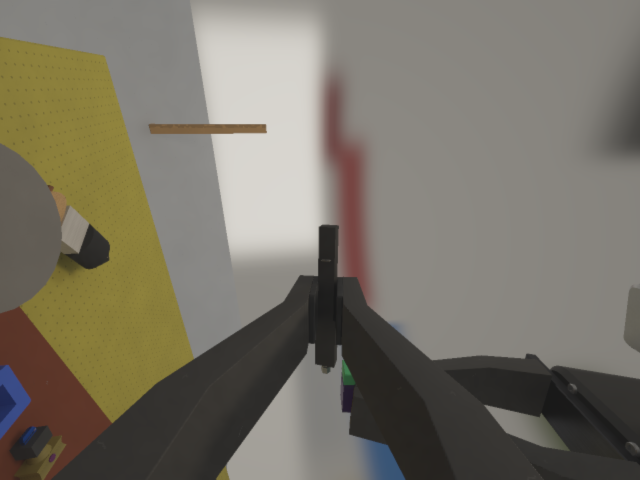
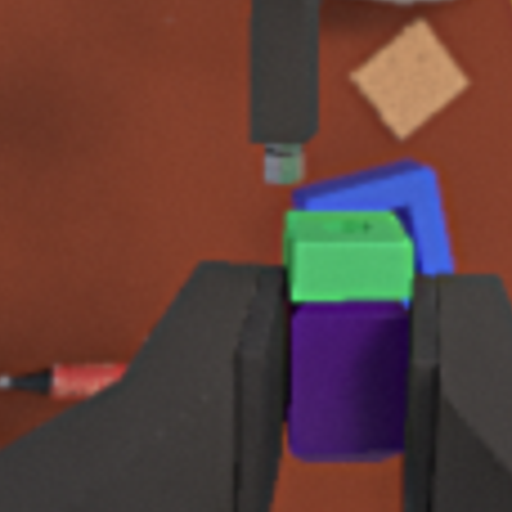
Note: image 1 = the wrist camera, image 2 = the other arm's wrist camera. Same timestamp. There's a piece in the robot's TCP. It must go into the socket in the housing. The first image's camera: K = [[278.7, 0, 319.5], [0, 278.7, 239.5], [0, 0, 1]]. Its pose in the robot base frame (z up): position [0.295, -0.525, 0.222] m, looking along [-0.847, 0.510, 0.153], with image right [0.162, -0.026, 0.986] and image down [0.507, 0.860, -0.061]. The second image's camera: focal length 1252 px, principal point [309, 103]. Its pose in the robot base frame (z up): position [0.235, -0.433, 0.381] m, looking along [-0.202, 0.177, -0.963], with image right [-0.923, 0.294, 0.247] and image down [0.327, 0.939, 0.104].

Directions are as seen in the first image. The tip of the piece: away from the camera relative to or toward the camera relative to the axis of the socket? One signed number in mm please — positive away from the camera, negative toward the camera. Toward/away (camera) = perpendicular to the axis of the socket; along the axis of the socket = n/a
-7.1
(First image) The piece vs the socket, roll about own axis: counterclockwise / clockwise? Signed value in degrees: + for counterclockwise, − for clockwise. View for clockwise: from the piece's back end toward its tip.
-16.3
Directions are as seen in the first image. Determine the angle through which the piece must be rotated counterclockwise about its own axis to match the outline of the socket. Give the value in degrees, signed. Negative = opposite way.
16.3
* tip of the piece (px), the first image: [325, 370]
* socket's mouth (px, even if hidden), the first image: [355, 367]
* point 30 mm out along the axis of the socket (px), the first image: [359, 313]
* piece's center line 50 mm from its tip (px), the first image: [327, 274]
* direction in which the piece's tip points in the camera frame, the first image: [-0.01, 0.98, 0.22]
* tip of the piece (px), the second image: [283, 179]
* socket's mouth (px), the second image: [346, 226]
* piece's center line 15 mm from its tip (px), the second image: [285, 50]
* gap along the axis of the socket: 1.4 mm
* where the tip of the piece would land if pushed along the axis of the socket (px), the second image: [283, 191]
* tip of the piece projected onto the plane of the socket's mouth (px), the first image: [325, 373]
